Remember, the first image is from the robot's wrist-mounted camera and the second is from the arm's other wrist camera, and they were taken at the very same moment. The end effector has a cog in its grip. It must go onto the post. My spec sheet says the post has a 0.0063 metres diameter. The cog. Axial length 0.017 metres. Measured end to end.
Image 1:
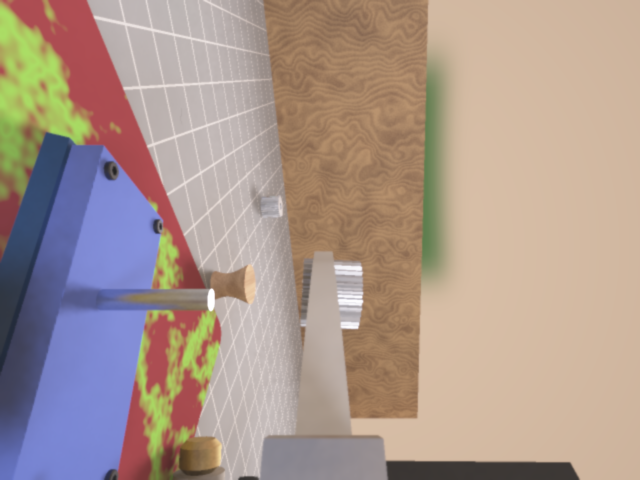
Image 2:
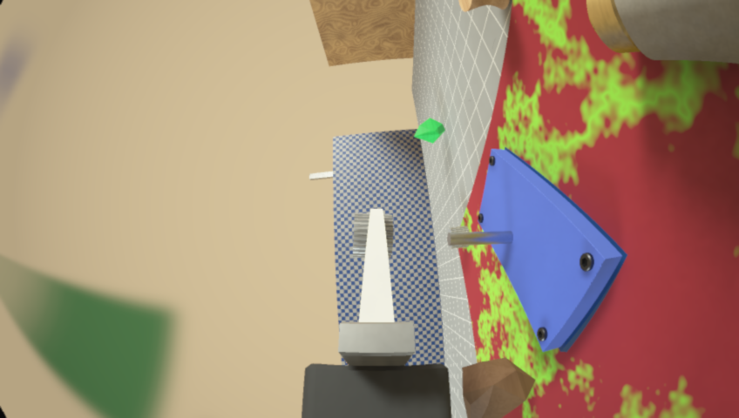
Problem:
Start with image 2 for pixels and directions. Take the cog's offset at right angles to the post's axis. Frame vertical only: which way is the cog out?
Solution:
Toward the top

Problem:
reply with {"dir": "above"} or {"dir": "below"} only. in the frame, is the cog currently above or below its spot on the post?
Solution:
{"dir": "above"}

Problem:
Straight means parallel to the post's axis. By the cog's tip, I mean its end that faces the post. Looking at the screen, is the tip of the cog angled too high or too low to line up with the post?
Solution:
Too low

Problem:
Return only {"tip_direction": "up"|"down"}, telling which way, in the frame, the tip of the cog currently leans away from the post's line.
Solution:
{"tip_direction": "down"}

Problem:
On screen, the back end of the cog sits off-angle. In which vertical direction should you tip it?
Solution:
Down

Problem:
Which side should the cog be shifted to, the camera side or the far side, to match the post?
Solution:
The camera side, 1.9 mm.

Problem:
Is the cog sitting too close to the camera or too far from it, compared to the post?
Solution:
Too far

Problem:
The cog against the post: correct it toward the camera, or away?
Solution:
toward the camera

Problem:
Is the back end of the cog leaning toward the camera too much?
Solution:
Yes

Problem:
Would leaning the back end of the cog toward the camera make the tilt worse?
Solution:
Yes
